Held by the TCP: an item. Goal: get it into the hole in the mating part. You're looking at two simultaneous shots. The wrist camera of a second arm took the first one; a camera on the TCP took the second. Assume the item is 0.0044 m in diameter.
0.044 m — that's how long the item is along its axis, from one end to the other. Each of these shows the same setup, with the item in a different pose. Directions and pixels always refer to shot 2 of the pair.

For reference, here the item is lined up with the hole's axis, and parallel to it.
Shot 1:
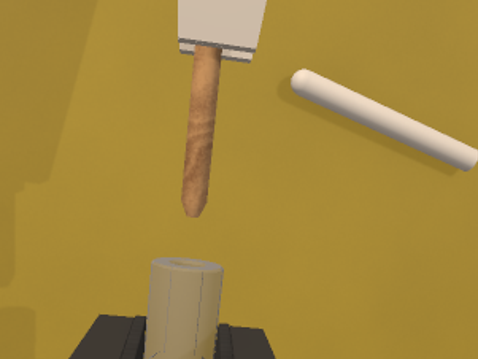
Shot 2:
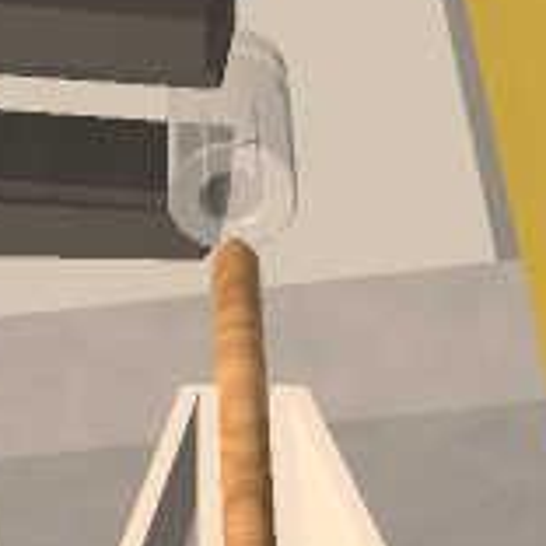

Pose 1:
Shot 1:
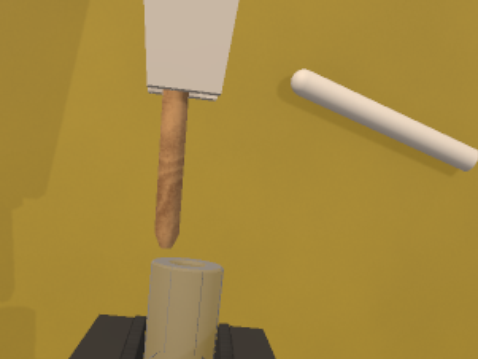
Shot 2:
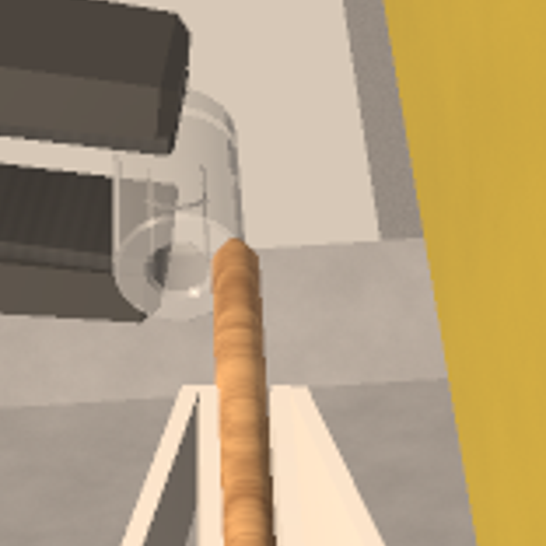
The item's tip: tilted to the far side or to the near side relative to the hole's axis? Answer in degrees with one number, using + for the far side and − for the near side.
1
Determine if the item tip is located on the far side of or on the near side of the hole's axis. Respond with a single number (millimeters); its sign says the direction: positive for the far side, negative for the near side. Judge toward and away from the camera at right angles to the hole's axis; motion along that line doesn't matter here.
-3.6
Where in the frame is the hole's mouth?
(180, 270)
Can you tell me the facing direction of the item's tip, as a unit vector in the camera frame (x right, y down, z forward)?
[0.01, -0.55, 0.83]

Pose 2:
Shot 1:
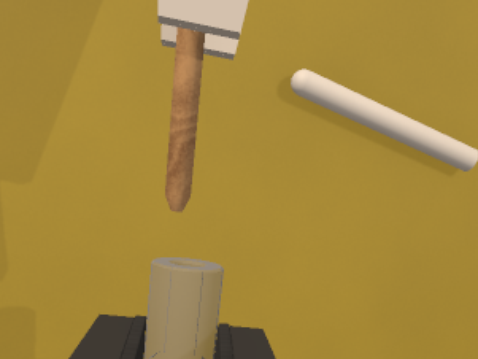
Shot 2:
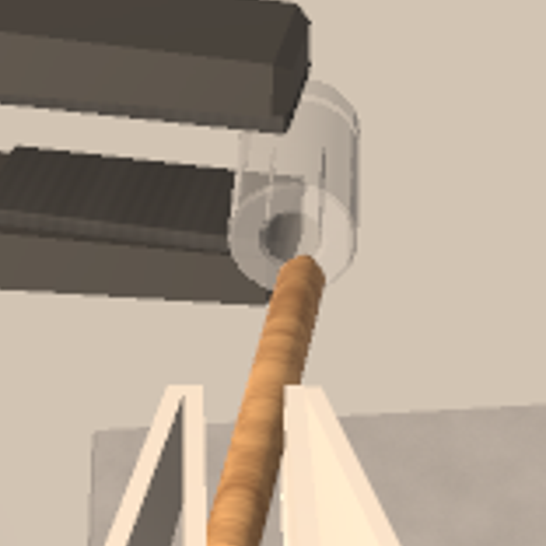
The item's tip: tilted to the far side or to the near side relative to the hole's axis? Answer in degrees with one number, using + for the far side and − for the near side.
0
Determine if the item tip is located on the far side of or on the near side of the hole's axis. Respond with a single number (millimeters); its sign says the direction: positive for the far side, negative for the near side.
-2.9
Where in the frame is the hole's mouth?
(292, 241)
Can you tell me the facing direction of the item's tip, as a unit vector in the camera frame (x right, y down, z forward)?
[0.20, -0.49, 0.85]

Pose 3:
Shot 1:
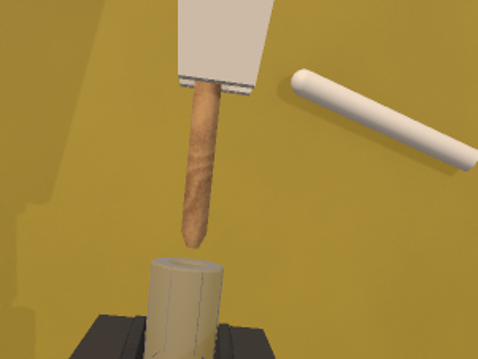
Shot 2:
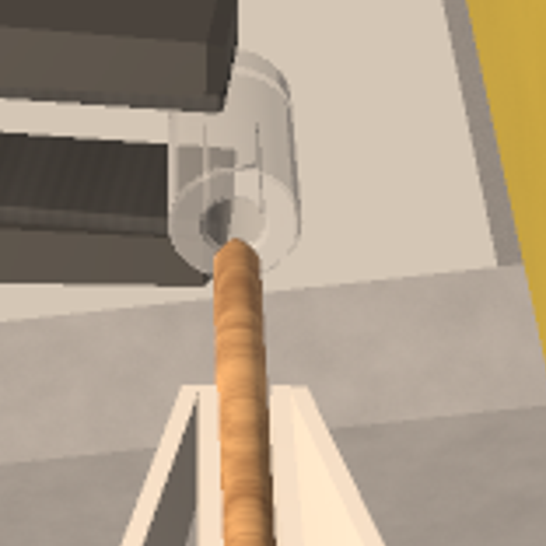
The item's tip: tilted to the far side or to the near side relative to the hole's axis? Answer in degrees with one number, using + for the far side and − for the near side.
0
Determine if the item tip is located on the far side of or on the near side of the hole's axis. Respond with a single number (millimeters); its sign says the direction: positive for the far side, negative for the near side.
0.5
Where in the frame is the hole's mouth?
(235, 226)
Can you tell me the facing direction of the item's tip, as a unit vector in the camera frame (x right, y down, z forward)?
[0.01, -0.55, 0.84]
